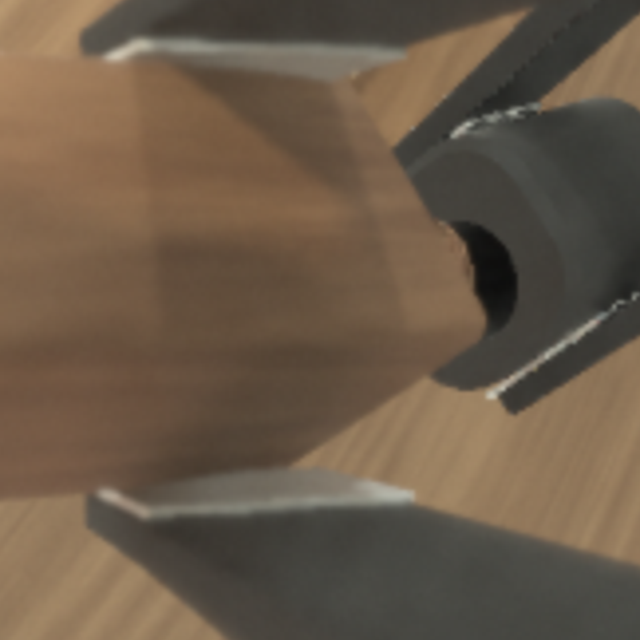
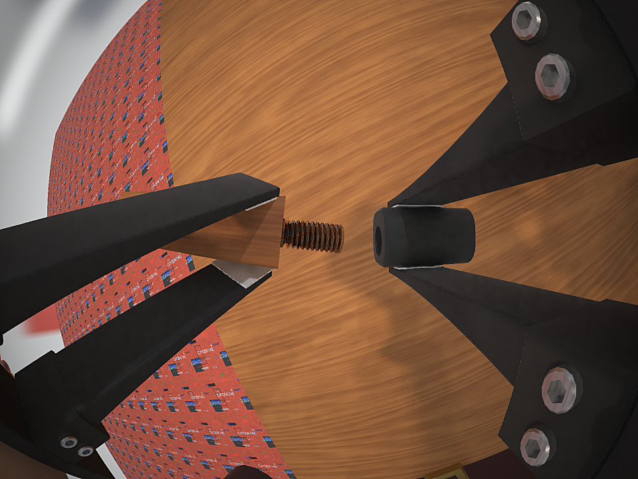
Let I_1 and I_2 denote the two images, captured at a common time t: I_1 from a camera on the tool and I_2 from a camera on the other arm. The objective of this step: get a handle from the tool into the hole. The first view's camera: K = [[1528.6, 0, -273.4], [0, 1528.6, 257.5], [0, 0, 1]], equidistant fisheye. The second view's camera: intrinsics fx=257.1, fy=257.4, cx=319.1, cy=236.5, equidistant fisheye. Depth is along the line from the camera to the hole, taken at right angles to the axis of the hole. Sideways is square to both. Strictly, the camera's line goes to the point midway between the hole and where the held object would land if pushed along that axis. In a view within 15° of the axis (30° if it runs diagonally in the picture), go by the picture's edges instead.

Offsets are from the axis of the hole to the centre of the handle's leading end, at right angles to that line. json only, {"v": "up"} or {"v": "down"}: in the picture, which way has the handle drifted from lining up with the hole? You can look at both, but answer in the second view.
{"v": "up"}

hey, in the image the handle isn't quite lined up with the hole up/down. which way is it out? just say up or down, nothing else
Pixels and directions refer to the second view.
up

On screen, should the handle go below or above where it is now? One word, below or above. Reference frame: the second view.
below

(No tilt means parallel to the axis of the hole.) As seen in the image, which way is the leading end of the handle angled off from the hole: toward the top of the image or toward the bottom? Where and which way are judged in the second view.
bottom

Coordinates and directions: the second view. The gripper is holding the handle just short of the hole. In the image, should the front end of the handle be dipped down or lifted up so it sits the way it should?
up

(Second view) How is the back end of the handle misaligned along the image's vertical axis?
Tilted up

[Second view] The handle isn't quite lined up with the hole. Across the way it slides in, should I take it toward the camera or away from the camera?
away

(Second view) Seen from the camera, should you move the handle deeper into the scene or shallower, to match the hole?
Deeper

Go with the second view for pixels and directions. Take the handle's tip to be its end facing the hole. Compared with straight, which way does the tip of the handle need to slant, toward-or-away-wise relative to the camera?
Toward the camera

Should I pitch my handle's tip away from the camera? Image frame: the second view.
No.
